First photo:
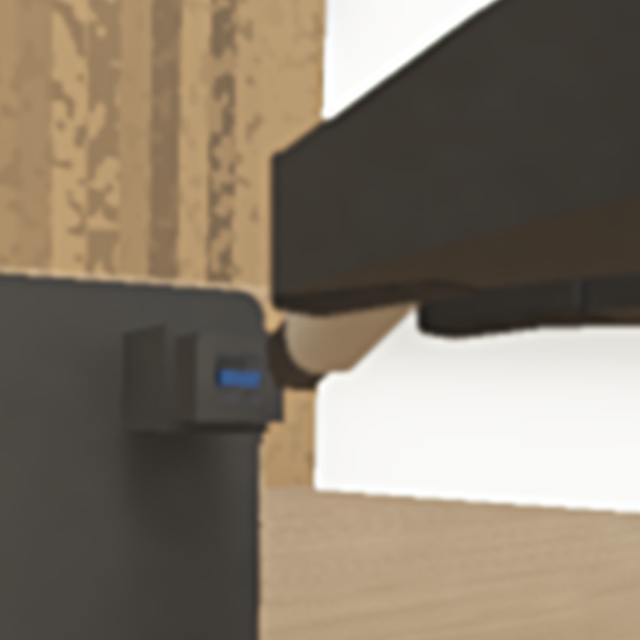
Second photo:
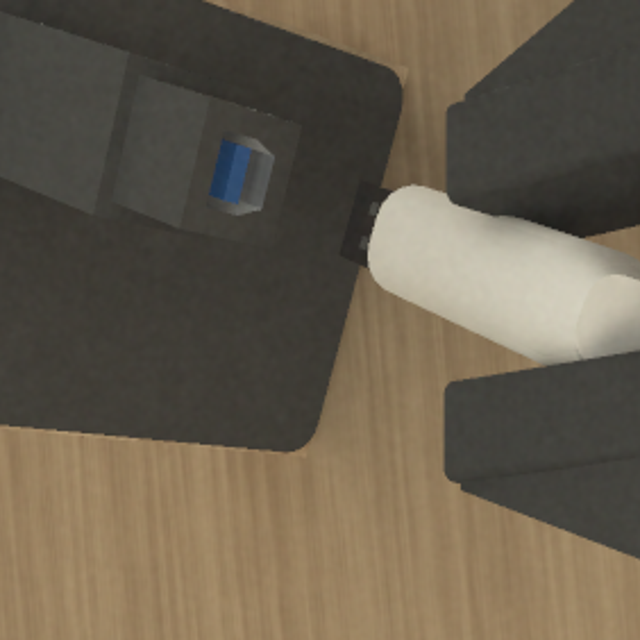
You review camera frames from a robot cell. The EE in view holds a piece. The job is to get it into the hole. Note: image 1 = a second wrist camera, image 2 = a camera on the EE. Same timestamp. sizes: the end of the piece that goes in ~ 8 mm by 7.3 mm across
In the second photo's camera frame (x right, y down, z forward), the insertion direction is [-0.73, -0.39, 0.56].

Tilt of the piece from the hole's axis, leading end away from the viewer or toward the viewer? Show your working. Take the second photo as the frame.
If it were straight, the piece would be seen about 45° from end-on
It's seen about 24° from end-on
Its back end leans 45 - 24 = 21° toward the viewer, so its leading end points away from the viewer
Answer: away
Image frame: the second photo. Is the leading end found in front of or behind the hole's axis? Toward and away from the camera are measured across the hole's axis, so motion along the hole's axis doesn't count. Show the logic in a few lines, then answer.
The second photo: leading end at (379, 227), hole at (242, 176)
The first photo: leading end at (293, 367), hole at (241, 378)
Let g be the gap along the axis, d the offset away from the second photo's camera, and s the offset downward in the second photo
s ≈ 0.1 mm
In the second photo it looks 15.0 mm out along the axis: 0.65 g + 0.76 d = 15.0
In the first photo it looks -1.1 mm across the axis (down is positive): 0.99 d - 0.17 s = -1.1
Solving: g = 24.4 mm, d = -1.1 mm
Answer: in front
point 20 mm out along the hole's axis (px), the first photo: (283, 375)
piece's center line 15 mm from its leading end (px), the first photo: (331, 324)
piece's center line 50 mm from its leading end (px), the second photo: (613, 320)
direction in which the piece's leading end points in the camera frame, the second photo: [-0.46, -0.37, 0.81]
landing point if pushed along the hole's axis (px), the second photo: (234, 174)
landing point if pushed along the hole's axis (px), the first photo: (241, 371)
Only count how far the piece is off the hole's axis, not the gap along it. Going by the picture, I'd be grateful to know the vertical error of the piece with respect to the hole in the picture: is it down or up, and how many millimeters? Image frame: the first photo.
Up, 1.1 mm
